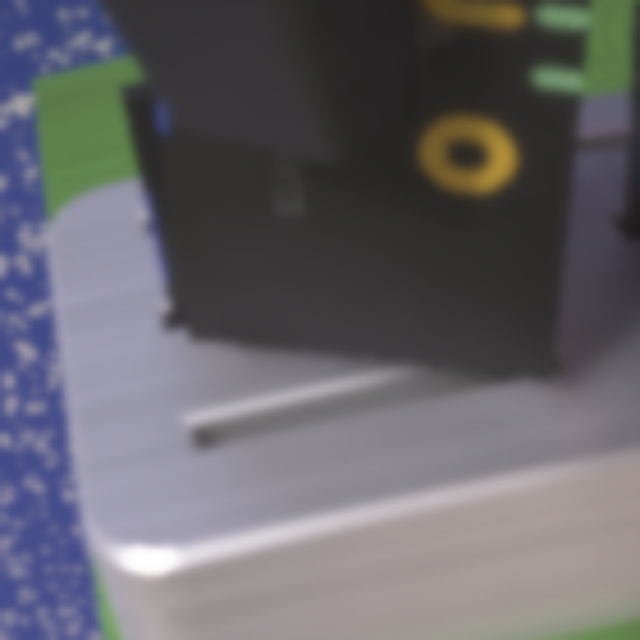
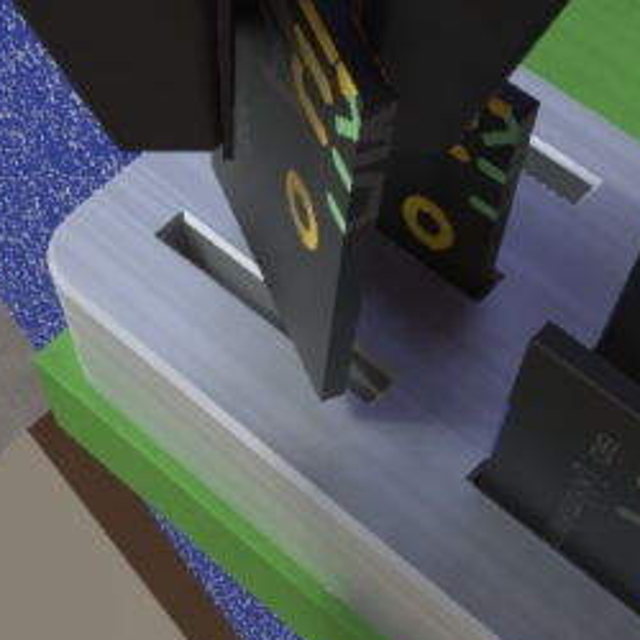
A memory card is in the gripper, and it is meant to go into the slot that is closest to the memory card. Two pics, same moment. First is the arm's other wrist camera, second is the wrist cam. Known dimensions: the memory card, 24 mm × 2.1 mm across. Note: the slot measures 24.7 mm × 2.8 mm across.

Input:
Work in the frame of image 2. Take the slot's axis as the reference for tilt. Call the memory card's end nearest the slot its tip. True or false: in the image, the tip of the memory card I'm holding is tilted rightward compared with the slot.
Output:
False

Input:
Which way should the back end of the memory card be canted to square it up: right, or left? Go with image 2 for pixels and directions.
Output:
It should be canted left.

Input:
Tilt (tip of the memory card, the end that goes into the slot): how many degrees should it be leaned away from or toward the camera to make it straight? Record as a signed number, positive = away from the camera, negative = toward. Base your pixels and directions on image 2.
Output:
-3.4°

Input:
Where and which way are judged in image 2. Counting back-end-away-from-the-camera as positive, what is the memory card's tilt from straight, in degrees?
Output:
-3.4 degrees

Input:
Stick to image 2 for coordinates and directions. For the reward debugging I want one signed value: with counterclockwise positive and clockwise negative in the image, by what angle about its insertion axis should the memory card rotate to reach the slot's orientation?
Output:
24.6°

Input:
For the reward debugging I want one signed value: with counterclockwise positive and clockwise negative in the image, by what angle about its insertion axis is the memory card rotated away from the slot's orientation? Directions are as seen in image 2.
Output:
-24.6°

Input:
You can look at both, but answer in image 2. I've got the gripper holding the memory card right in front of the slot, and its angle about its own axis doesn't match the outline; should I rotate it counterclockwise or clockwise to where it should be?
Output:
Rotate it 24.6° counterclockwise.
